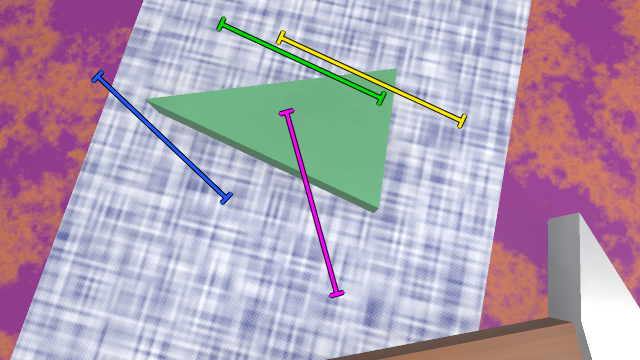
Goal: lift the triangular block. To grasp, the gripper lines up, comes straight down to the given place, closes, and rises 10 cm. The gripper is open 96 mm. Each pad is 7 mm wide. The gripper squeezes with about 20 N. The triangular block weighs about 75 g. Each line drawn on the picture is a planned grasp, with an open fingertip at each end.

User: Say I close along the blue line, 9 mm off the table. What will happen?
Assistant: The fingers miss it, and close on air.
